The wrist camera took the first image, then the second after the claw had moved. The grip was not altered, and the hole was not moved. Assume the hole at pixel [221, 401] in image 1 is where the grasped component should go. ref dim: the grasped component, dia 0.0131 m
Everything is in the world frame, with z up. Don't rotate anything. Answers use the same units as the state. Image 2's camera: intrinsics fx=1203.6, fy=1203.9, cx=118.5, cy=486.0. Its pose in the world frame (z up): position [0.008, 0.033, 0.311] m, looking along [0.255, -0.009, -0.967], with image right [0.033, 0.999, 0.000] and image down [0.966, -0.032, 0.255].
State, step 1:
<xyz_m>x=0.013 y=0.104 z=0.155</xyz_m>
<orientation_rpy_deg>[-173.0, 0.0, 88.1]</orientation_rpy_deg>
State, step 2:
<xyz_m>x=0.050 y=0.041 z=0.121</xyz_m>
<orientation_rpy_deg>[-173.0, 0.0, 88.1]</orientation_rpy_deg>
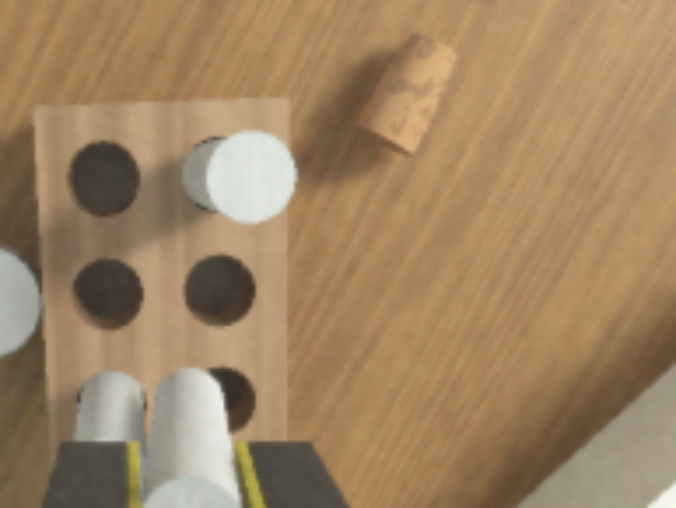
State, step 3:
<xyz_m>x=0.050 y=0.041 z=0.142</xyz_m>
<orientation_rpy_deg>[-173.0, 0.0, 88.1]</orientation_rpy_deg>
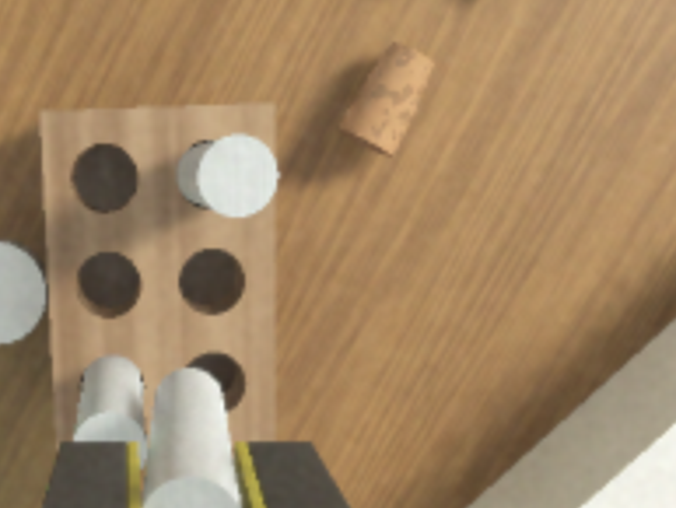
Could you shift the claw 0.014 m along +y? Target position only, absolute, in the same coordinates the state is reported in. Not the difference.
x=0.050 y=0.055 z=0.142
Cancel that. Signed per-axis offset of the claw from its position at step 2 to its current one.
x=0.000 y=0.000 z=0.021
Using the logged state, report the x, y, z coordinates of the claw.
x=0.050 y=0.041 z=0.142
